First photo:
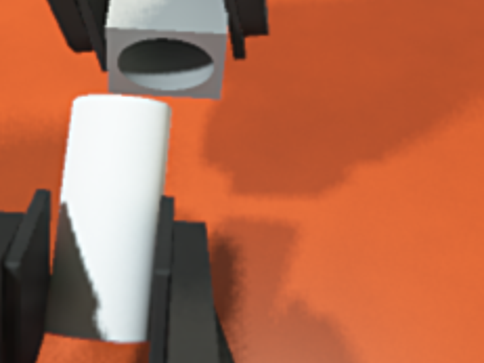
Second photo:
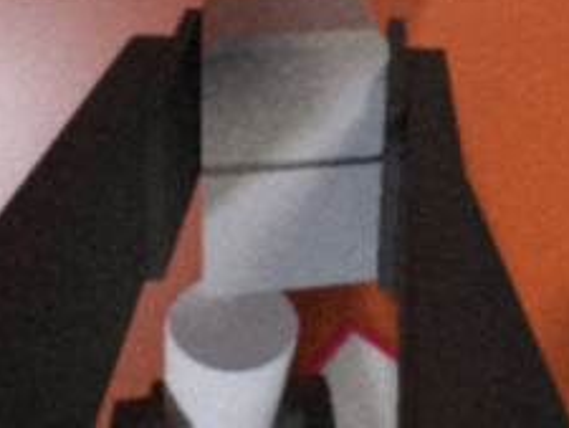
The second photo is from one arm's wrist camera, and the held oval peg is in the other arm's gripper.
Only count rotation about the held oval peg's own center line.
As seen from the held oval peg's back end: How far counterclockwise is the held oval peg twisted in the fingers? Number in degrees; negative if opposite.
12
